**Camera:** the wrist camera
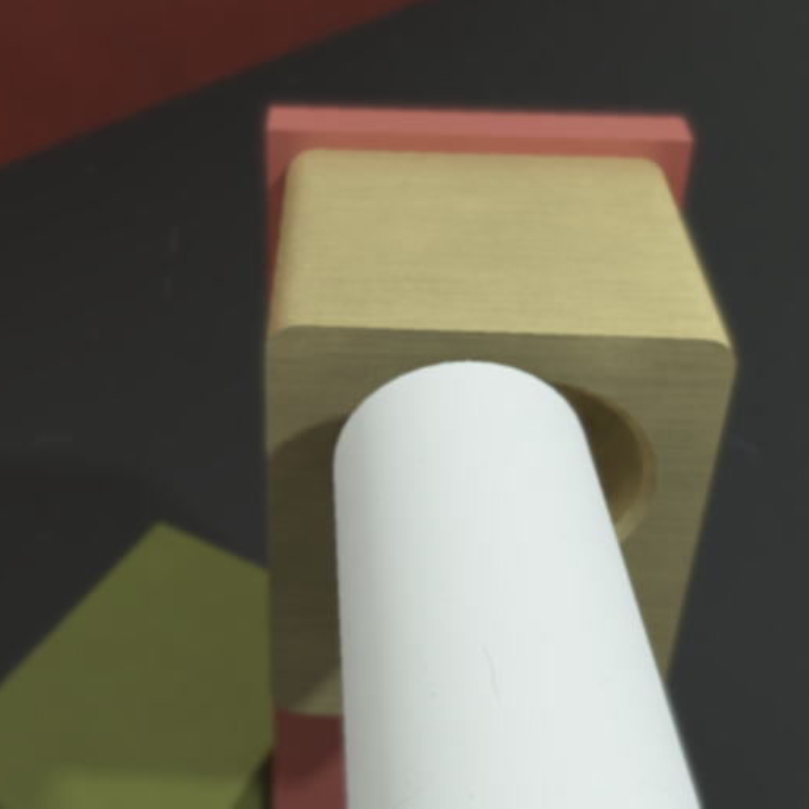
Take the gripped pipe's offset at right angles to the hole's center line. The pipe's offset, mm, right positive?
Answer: -7 mm
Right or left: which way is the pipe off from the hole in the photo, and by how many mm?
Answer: Left, 7 mm
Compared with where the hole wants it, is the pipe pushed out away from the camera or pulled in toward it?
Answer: Pulled in
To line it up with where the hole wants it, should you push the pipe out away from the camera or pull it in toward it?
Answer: Push out
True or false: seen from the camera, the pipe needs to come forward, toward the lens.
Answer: False
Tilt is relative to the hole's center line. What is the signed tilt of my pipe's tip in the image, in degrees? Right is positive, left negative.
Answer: -3.4°
